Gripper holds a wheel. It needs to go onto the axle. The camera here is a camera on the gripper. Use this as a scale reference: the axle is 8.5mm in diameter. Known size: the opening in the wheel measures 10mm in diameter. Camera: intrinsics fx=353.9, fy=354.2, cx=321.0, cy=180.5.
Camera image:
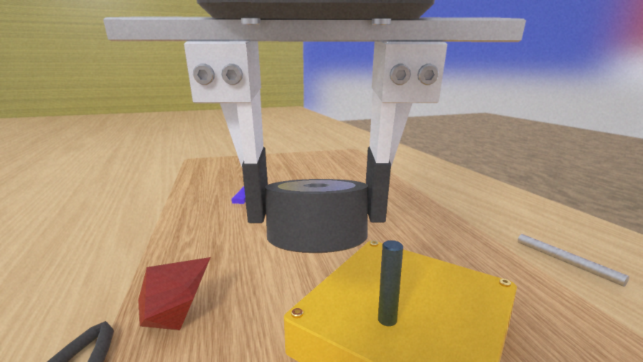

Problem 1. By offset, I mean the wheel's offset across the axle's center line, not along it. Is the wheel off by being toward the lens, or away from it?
Toward the lens, 11 mm.
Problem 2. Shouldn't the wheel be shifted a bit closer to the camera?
No
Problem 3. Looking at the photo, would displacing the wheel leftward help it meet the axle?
No
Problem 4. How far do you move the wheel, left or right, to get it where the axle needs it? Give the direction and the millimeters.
30 mm right
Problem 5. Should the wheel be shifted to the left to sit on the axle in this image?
No
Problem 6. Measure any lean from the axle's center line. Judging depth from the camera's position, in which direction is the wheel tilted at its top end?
Away from the camera's position
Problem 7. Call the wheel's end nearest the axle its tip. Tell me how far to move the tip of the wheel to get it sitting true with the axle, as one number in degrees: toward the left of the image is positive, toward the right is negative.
1.9°
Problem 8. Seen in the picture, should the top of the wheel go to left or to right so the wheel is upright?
right
